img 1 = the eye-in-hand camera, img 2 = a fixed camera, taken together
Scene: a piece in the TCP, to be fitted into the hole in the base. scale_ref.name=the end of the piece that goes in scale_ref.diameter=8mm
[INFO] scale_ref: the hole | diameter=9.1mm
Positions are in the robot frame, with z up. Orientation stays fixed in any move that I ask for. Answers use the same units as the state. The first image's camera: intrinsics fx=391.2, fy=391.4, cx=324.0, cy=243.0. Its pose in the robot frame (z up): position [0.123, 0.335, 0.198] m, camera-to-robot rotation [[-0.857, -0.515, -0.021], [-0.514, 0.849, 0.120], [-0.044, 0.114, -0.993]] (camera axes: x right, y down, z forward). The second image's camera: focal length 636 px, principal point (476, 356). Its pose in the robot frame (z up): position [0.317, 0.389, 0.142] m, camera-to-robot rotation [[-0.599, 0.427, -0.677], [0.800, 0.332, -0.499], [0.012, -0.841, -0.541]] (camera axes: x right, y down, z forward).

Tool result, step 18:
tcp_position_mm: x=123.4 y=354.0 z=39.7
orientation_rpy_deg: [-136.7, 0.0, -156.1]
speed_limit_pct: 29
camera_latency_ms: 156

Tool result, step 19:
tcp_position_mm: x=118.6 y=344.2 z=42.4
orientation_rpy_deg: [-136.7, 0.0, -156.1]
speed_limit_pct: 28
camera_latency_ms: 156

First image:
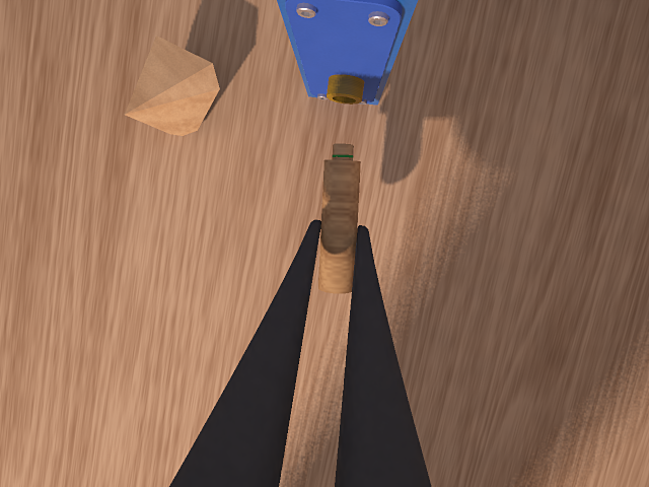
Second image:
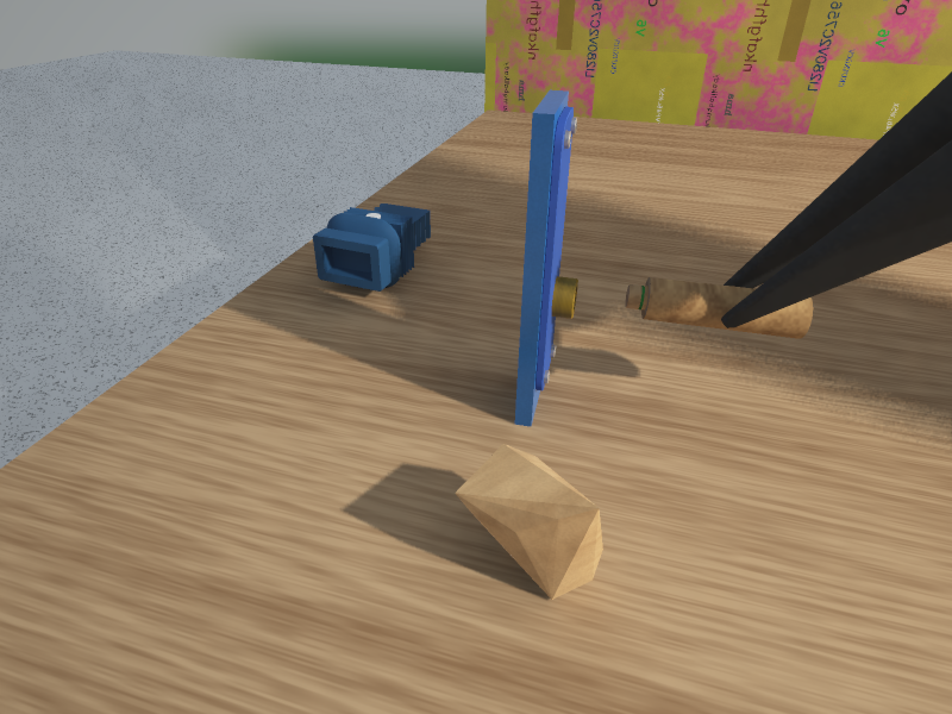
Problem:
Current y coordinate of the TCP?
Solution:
344.2 mm
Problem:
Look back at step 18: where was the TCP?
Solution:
x=123.4 y=354.0 z=39.7
